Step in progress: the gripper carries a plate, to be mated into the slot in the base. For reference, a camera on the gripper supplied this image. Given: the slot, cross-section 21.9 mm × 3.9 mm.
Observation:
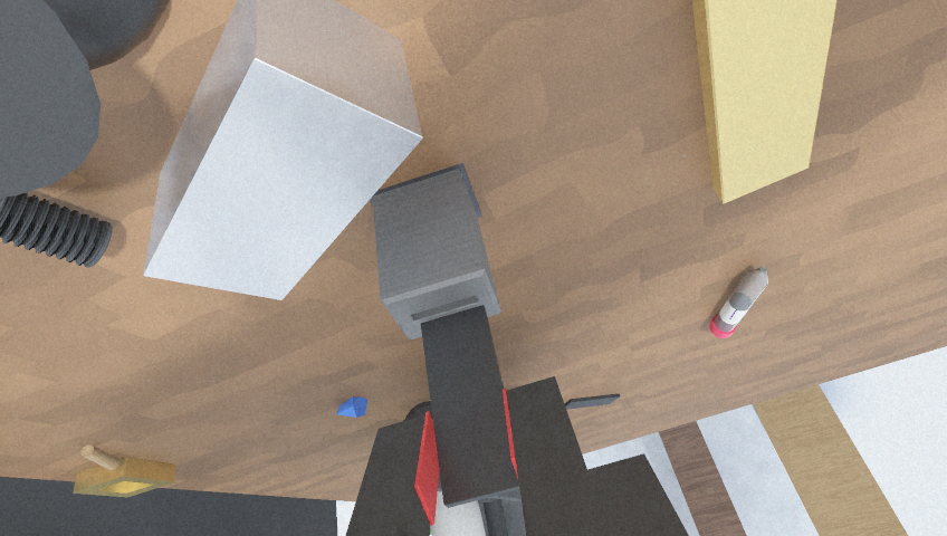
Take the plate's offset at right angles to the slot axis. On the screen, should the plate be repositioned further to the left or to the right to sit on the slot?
It should be repositioned further to the left.

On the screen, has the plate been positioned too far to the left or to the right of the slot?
It has been positioned too far to the right.

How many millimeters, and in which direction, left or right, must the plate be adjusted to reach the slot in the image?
2.3 mm, left

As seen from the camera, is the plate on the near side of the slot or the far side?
far

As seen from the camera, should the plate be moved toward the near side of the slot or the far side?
near
